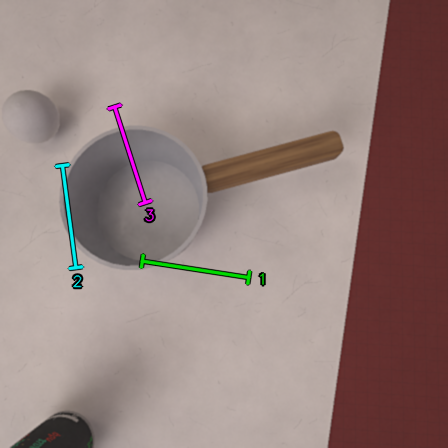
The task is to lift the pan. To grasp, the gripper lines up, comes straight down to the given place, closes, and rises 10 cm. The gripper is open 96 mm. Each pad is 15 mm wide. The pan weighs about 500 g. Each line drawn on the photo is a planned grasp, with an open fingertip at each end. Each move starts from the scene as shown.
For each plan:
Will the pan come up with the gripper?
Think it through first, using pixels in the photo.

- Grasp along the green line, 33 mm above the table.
Open fingertips: (142, 261) and (248, 277)
Way in: a finger hits the pan at (130, 268).
Answer: No.

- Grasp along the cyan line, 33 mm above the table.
Open fingertips: (62, 165) and (75, 267)
Way in: clear.
The fingers overlap it by 32 mm from their tips.
They only catch its edge, so the first finger pushes it aside.
Answer: No.
